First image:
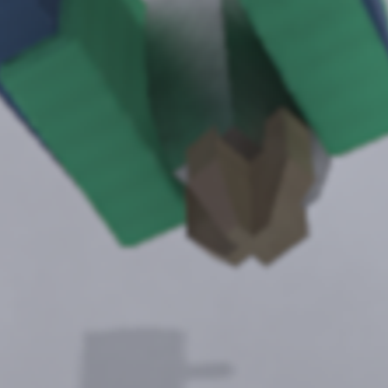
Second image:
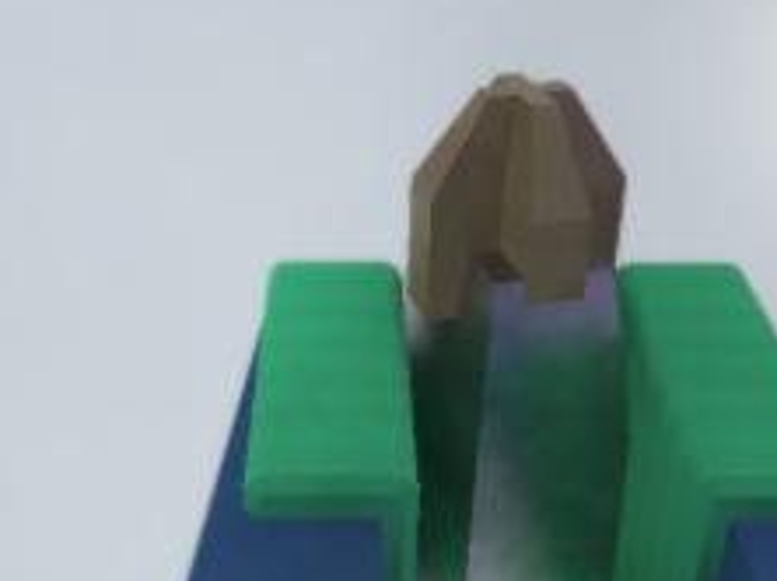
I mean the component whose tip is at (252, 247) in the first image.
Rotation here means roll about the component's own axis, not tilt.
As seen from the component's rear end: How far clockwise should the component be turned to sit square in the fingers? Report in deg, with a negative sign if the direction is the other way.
-17
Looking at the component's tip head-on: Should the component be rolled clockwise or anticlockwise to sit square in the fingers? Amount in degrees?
17° clockwise
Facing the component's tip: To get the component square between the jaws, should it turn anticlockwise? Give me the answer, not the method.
no
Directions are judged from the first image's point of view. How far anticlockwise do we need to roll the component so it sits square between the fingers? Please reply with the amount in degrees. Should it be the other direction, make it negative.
-17
